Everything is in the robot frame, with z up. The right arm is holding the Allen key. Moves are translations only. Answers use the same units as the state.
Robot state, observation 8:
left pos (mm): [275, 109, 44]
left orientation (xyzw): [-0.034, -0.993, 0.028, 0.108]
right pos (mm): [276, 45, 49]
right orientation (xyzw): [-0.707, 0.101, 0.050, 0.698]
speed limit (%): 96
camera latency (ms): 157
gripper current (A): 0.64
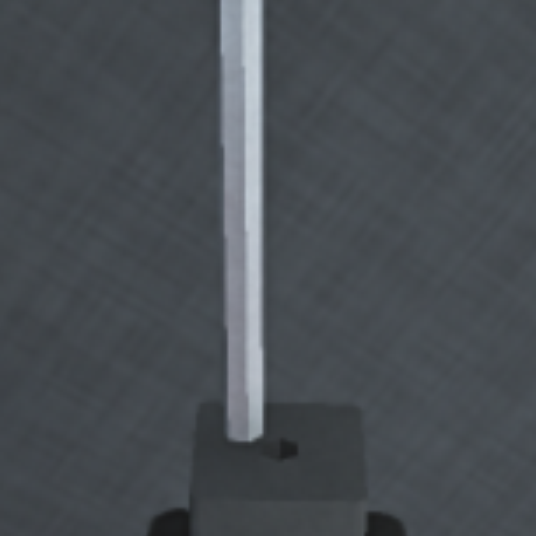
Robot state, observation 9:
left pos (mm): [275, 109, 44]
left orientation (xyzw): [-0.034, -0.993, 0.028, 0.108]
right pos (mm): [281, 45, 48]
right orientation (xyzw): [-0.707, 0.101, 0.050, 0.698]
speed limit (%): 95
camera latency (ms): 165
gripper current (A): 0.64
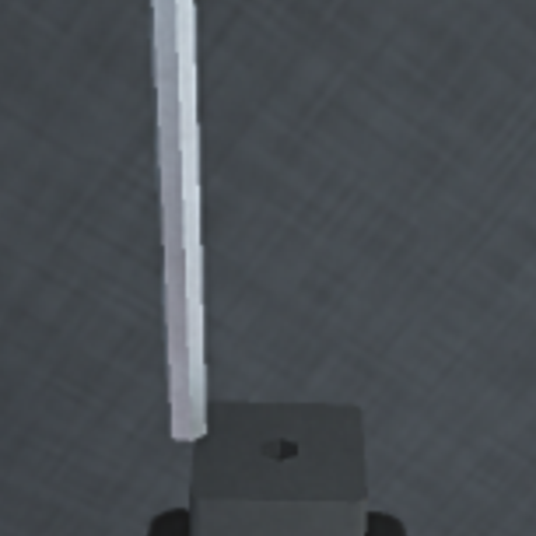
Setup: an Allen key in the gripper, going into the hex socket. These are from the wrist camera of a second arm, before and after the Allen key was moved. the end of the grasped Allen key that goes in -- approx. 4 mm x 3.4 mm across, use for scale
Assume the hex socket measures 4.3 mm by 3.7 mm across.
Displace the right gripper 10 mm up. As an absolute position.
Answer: [281, 45, 58]
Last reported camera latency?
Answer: 165 ms
